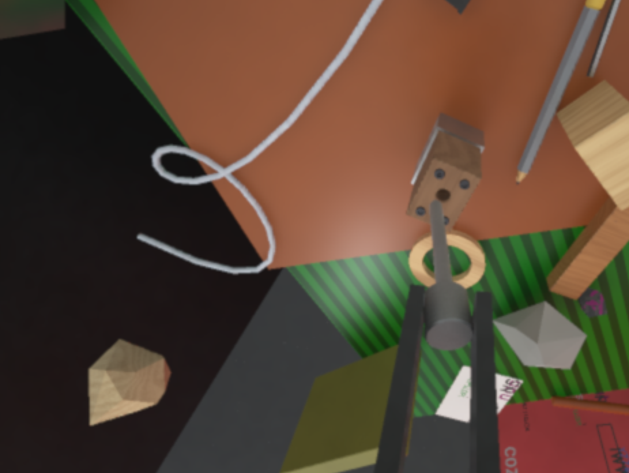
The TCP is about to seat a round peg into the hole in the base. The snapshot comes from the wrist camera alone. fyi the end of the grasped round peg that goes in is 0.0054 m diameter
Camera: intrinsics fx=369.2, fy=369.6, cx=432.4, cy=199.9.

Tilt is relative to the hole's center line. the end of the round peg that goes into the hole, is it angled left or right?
left
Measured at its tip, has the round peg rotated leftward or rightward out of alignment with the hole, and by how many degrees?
Leftward, 8°
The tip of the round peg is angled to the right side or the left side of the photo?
It is angled to the left side.
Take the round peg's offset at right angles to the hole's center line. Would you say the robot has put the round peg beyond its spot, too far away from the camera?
No
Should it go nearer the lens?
No
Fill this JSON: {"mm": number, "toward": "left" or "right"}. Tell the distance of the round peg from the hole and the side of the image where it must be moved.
{"mm": 2.9, "toward": "right"}
